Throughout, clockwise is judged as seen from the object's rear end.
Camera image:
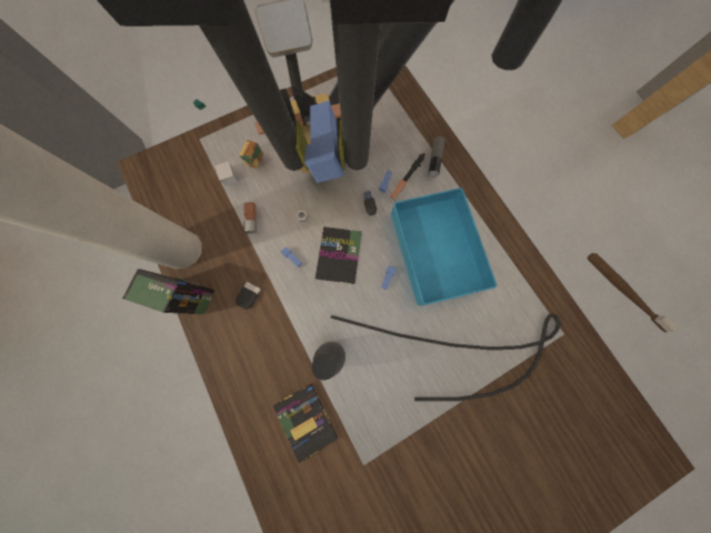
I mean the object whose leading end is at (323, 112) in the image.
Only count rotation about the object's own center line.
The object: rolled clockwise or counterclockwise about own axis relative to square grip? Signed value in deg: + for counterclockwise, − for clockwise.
+15
